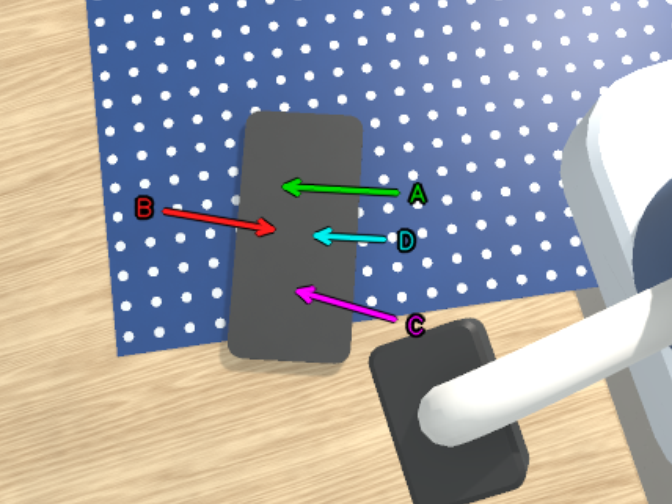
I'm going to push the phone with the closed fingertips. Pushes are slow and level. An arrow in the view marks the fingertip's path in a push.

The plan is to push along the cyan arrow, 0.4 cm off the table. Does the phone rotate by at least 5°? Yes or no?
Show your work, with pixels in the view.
The push goes from (384, 239) to (316, 235).
In the view, it goes mostly left.
The center of mass is at (297, 234).
The push's line passes through the center of mass.
Pushing left, through the center of mass, slides it with almost no turn.
Answer: No
